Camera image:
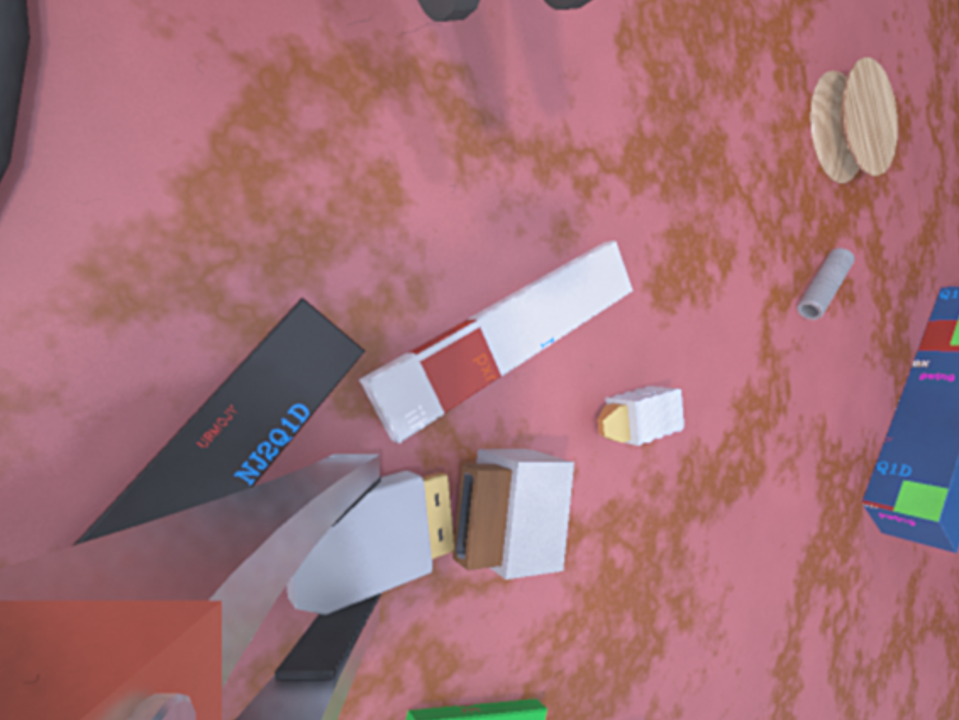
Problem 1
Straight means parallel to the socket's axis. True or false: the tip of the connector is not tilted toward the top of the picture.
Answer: False
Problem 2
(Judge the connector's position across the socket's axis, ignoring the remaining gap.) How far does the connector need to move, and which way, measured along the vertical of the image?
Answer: 1.5 mm toward the bottom
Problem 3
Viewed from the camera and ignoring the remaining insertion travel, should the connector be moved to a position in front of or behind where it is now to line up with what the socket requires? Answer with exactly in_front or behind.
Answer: in_front
